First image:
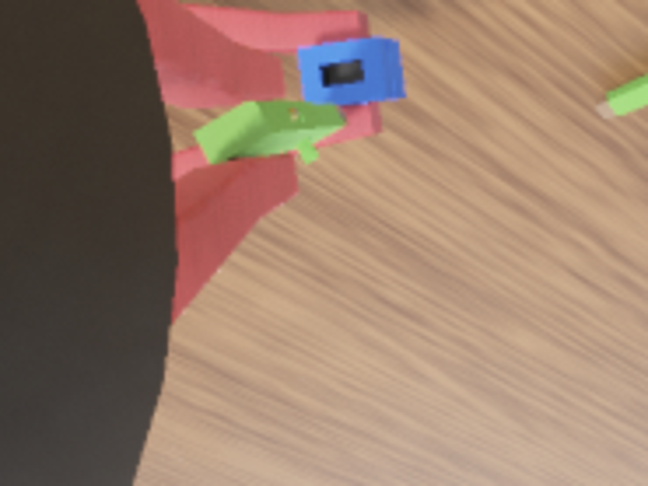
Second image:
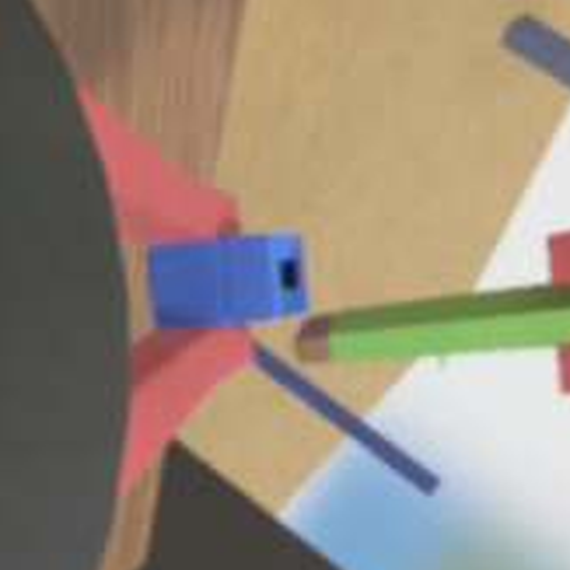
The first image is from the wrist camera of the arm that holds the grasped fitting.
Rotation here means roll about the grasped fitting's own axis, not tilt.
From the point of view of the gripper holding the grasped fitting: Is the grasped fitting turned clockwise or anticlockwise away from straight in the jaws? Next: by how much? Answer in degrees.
22 degrees anticlockwise
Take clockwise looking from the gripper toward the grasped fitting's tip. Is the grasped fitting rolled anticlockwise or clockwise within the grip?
anticlockwise
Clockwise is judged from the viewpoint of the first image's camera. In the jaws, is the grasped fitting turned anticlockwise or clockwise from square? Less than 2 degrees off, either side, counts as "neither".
anticlockwise
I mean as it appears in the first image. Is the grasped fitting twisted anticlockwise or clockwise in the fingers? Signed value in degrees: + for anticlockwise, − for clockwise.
22
